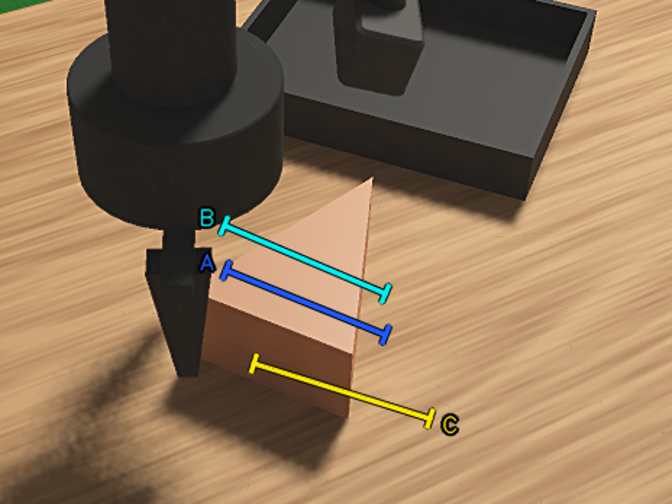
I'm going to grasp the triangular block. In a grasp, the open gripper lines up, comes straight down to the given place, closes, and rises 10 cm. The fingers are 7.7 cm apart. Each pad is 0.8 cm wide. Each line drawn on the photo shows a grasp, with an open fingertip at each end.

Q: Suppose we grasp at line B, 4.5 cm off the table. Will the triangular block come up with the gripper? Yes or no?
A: No
